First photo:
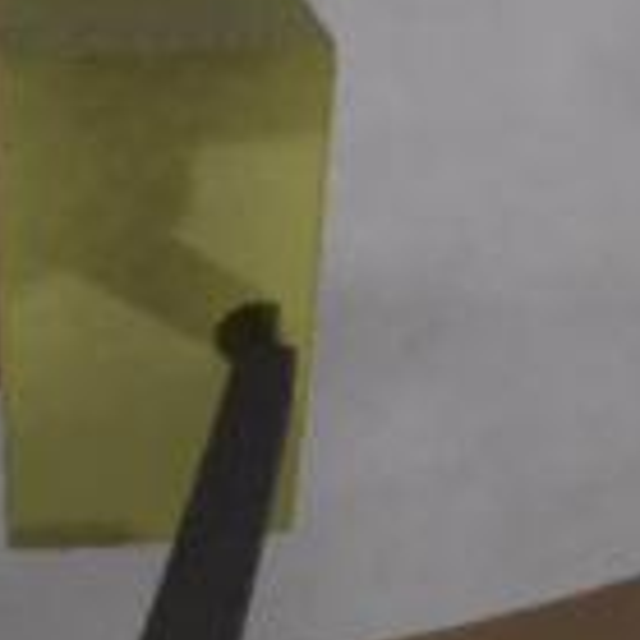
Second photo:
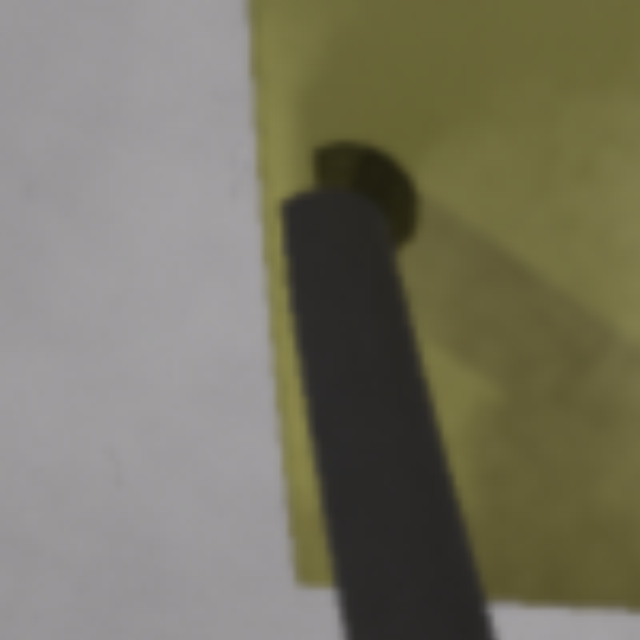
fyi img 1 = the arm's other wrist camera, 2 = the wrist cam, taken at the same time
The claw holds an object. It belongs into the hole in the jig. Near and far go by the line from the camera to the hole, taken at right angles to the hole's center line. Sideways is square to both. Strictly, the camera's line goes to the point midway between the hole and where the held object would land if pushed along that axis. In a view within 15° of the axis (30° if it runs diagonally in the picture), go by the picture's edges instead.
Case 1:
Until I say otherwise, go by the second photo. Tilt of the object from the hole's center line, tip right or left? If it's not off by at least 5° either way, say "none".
left
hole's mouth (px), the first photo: (254, 335)
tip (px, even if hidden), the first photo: (272, 374)
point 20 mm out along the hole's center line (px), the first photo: (282, 415)
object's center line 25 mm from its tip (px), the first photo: (249, 467)
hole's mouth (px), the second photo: (353, 204)
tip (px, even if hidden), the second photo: (321, 242)
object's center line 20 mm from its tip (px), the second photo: (348, 387)
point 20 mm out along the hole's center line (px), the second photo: (302, 310)
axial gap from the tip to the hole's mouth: 9.4 mm
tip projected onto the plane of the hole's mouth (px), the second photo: (345, 196)
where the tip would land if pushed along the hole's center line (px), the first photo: (259, 338)
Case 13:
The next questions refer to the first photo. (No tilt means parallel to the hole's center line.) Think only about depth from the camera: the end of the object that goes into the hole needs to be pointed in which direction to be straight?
Toward the camera
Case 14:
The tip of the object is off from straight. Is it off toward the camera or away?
away
